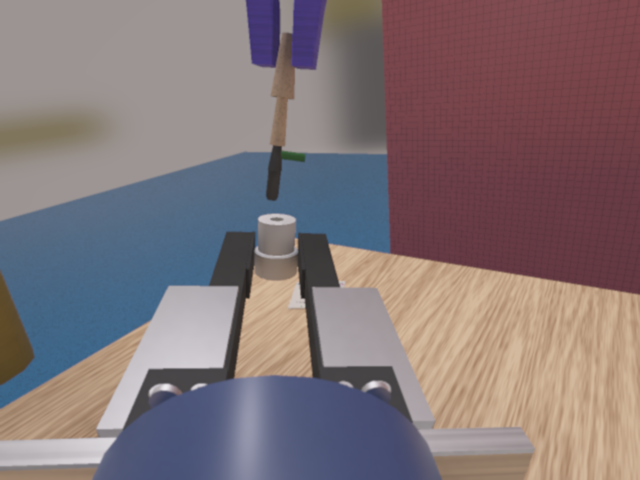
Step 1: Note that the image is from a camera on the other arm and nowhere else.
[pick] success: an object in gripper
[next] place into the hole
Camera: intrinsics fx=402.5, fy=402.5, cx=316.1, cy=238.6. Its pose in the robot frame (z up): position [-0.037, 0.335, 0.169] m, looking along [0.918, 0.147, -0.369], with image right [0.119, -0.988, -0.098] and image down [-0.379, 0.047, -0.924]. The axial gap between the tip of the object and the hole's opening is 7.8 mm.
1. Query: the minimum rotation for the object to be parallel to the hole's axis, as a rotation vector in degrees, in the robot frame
[-4, -4, 0]
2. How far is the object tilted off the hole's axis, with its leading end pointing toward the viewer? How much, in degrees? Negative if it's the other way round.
3
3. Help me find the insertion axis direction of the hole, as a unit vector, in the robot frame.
[-0.06, 0.14, -0.99]
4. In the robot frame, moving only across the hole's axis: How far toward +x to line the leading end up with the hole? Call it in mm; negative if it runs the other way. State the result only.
-1
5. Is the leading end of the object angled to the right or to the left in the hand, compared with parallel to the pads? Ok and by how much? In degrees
left, 4°
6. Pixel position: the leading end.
(271, 199)
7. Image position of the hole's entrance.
(277, 219)
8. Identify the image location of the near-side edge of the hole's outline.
(277, 221)
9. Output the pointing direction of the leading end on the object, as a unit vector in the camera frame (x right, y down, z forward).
[-0.13, 0.96, 0.26]
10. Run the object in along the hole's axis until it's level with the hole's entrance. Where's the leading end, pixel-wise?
(271, 218)
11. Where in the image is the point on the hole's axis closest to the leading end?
(277, 200)
